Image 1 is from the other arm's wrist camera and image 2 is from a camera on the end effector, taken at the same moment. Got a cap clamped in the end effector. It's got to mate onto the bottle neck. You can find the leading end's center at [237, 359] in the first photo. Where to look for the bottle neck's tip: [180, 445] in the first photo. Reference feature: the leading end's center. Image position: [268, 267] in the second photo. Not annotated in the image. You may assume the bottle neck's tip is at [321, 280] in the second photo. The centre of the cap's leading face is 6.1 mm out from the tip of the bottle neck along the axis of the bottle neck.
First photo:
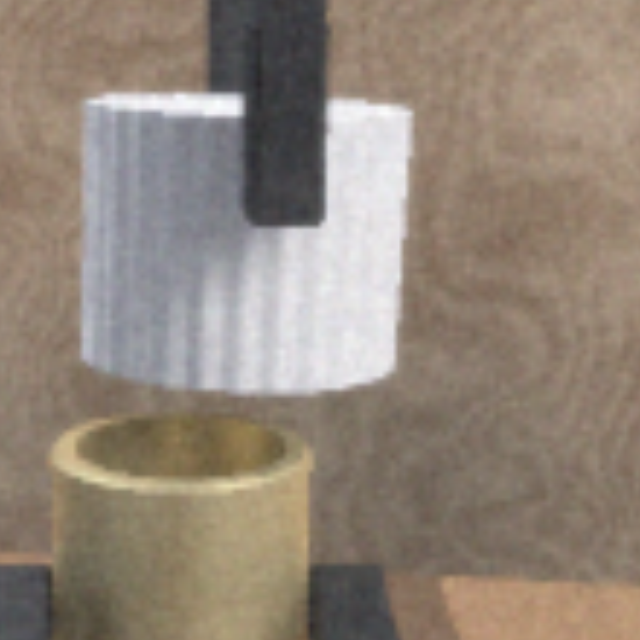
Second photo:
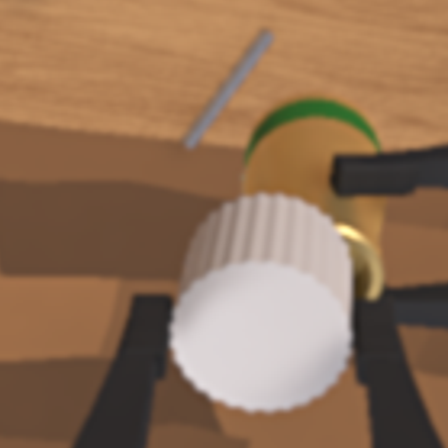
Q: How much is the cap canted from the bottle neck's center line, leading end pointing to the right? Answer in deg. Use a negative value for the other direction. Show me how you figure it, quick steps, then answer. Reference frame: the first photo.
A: Leading end at [237, 359]
10 mm back along its center line: [241, 265]
If it were straight, that would be at [238, 266]
The difference has a component of 2.9 px to the right
At about 9.51 px/mm, that's 2.9 / 9.51 = 0.3 mm
Its tail end leans asin(0.3 / 10) = 2° that way, so its leading end points to the left
Answer: -2
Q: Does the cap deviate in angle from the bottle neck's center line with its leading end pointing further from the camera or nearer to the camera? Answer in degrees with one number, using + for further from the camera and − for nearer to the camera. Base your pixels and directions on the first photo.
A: -3
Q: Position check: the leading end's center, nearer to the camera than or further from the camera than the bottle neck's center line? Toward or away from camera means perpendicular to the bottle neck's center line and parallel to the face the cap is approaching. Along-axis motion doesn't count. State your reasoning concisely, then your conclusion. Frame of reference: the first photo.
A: The first photo: leading end at [237, 359], bottle neck at [180, 445]
The second photo: leading end at [268, 267], bottle neck at [321, 280]
Let g be the gap along the axis, d the offset away from the first photo's camera, and s the offset to the right in the first photo
s ≈ 5.9 mm
In the first photo it looks 9.3 mm out along the axis: 0.95 g + 0.3 d = 9.3
In the second photo it looks -10.5 mm across the axis (right is positive): -0.98 d + 0.2 s = -10.5
Solving: g = 6.0 mm, d = 11.9 mm
Answer: further
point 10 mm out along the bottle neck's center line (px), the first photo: [180, 350]
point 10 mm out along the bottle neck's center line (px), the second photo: [322, 307]
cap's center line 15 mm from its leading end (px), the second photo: [264, 306]
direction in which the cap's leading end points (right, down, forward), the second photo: [0.08, -0.55, 0.83]
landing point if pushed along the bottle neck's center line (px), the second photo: [269, 251]
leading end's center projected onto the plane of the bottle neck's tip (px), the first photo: [236, 413]
